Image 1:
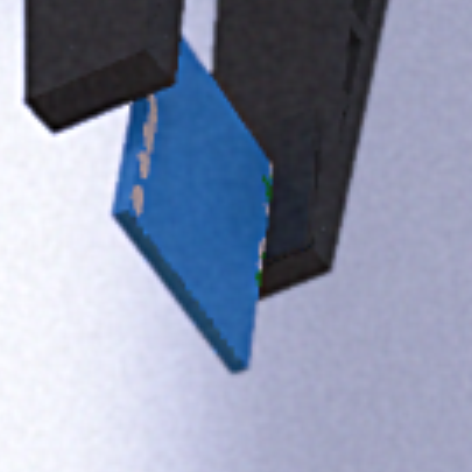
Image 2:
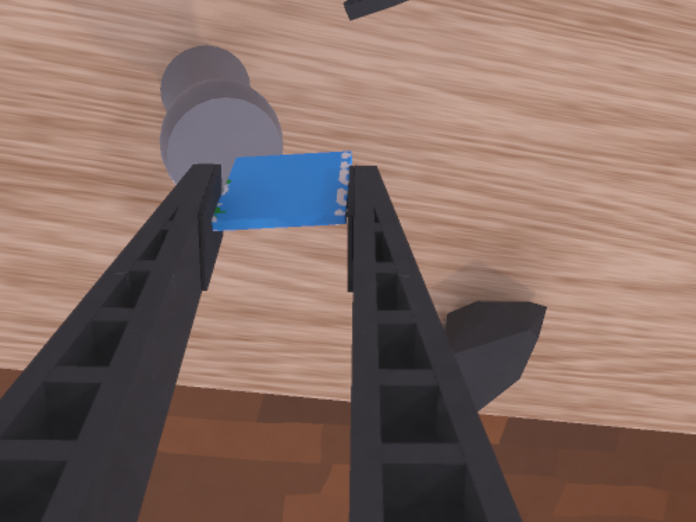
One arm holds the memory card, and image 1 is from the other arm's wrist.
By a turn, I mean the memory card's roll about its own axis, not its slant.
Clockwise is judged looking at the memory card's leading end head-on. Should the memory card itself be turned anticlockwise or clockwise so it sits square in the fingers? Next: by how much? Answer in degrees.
Anticlockwise, 5 degrees

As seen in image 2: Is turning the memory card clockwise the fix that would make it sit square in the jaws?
Yes
